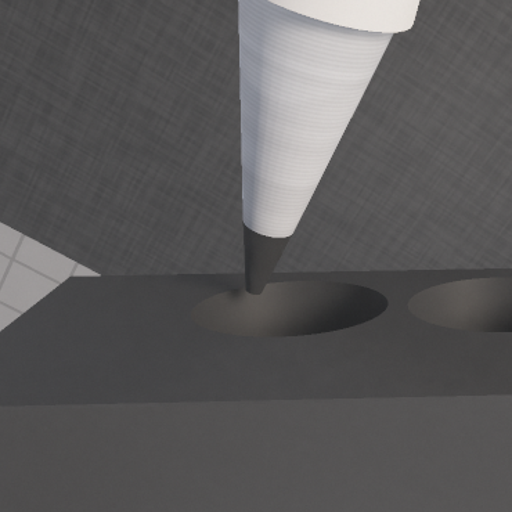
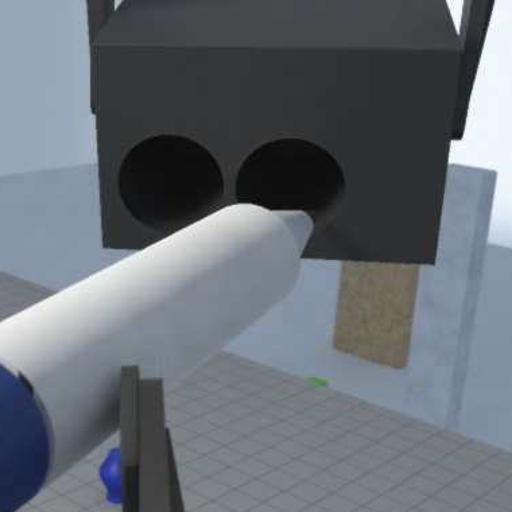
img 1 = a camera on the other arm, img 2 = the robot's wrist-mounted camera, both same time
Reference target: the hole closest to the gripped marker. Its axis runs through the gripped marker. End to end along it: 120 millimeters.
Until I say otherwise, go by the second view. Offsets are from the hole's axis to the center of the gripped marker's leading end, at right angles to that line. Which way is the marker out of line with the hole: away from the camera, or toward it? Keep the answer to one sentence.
It is out of line away from the camera.
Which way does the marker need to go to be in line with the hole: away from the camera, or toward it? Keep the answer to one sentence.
It needs to go toward the camera.
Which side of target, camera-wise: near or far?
Far.
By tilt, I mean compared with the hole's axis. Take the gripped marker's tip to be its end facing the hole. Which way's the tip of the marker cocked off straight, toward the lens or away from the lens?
Away
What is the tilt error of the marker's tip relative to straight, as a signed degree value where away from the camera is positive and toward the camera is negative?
+11°
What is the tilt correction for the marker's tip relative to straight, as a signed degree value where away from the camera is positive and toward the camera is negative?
-11°
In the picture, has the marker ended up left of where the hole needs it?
No
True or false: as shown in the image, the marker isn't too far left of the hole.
True
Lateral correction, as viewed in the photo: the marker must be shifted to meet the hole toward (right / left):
Left
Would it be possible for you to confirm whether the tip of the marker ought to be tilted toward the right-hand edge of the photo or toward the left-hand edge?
It ought to be tilted toward the left-hand edge.
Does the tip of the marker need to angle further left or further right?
Further left
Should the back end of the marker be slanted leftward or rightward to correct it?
It should be slanted rightward.
